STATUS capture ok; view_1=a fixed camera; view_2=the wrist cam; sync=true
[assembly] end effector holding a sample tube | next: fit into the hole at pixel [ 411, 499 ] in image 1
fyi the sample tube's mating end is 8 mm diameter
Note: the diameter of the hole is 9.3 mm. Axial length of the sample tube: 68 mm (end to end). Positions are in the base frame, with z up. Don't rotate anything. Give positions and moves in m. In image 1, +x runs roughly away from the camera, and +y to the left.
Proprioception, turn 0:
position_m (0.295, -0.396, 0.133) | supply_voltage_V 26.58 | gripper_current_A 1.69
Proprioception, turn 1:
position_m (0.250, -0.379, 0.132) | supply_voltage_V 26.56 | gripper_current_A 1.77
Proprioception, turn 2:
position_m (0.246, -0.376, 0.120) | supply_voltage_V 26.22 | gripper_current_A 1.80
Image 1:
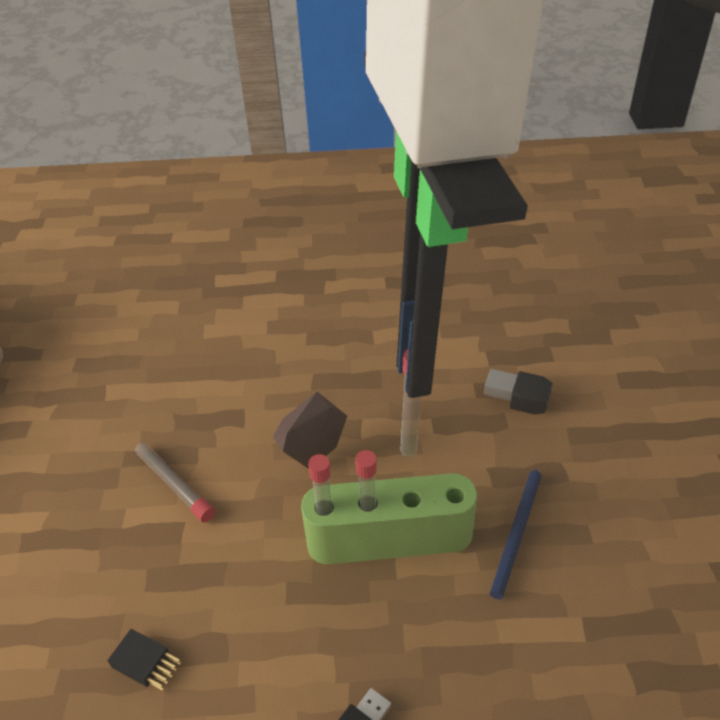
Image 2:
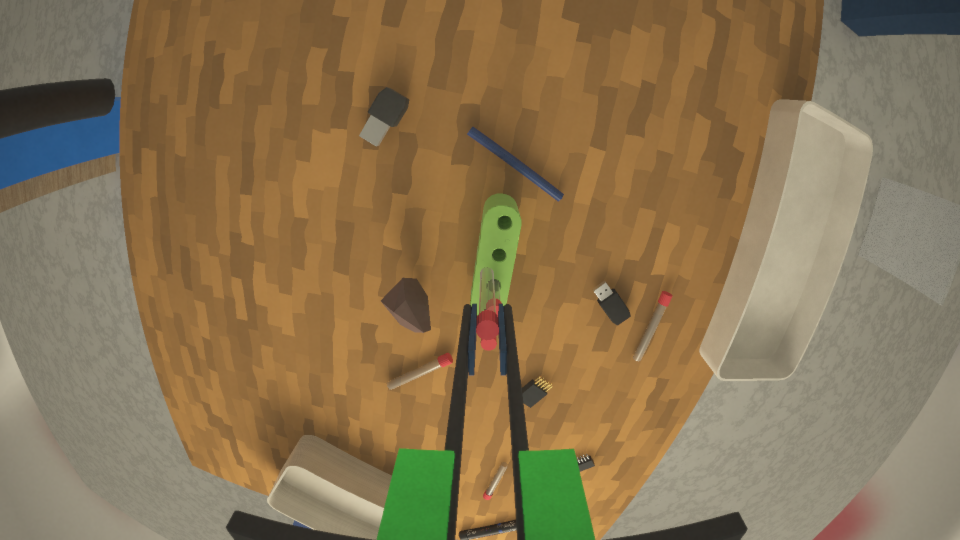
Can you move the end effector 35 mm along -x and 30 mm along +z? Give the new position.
(0.211, -0.376, 0.150)

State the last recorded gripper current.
1.80 A

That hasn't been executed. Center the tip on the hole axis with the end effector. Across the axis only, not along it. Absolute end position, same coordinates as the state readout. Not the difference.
(0.238, -0.377, 0.120)
